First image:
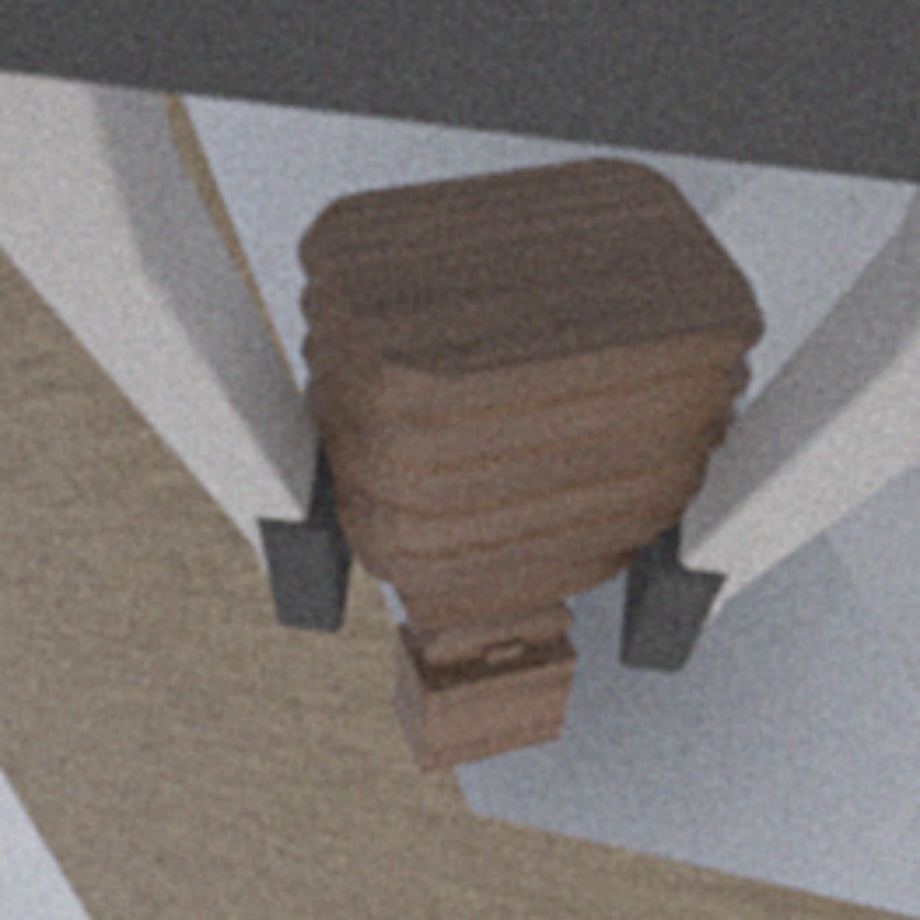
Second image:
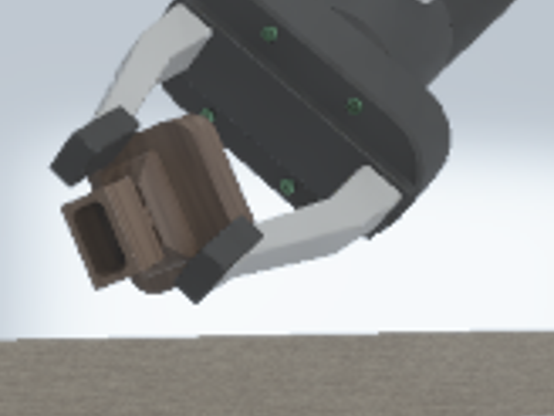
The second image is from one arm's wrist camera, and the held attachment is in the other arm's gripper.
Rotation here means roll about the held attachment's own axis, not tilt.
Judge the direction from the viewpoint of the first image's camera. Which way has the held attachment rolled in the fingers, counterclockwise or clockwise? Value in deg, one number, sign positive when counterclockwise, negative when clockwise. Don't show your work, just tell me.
26

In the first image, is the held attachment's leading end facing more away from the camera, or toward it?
away

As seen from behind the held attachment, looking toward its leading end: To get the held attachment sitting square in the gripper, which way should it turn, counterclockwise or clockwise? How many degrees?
26° clockwise

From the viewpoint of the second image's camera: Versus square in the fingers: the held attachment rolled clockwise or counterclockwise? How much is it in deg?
26° clockwise
